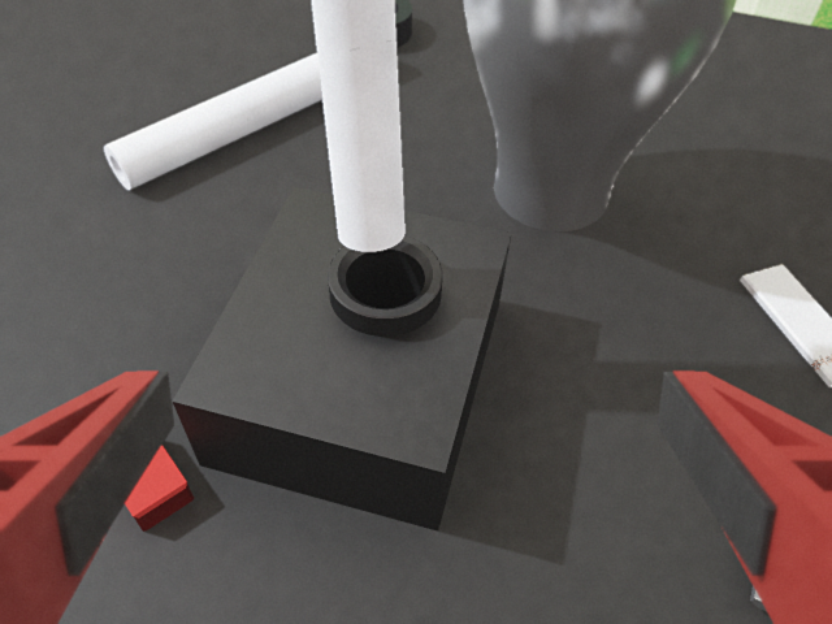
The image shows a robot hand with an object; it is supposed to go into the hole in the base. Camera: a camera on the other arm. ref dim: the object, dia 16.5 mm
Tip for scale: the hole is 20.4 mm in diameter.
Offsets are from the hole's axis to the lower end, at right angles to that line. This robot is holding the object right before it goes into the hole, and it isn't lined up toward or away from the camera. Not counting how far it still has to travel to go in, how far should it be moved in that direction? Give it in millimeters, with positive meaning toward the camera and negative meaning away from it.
+4 mm
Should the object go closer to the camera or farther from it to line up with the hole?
Closer
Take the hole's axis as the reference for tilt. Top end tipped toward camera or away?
away
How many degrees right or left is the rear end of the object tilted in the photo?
2° left.
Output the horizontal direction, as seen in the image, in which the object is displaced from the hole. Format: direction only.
left
